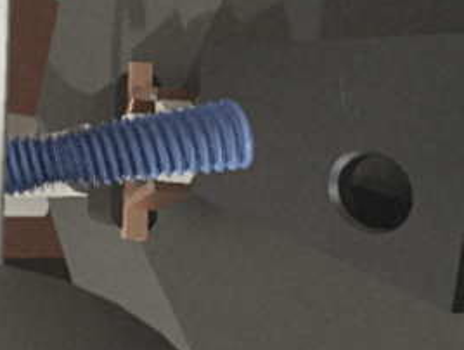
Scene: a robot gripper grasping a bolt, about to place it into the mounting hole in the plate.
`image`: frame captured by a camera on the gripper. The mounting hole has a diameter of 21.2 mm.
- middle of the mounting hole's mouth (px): (367, 191)
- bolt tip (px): (238, 132)
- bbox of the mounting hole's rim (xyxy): [332, 154, 407, 229]
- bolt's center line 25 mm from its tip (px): (140, 147)
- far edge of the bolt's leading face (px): (227, 133)
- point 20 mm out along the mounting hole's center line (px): (297, 191)
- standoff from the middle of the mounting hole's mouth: 39.4 mm
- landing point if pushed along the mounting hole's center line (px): (380, 132)
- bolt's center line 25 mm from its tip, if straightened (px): (148, 133)

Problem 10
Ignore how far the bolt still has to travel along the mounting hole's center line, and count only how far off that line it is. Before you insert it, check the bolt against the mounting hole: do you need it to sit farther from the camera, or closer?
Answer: Farther

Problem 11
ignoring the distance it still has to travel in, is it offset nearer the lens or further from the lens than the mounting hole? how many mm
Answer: nearer the lens, 5.3 mm

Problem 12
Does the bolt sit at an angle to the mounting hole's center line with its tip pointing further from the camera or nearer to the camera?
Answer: nearer

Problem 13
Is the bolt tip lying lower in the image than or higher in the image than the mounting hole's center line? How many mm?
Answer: 16.5 mm higher

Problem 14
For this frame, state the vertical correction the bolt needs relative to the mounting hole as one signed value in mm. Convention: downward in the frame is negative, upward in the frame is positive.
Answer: -16.5 mm

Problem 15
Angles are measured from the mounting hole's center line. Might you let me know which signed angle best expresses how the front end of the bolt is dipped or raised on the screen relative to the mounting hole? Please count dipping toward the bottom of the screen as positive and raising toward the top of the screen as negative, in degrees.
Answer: -8°
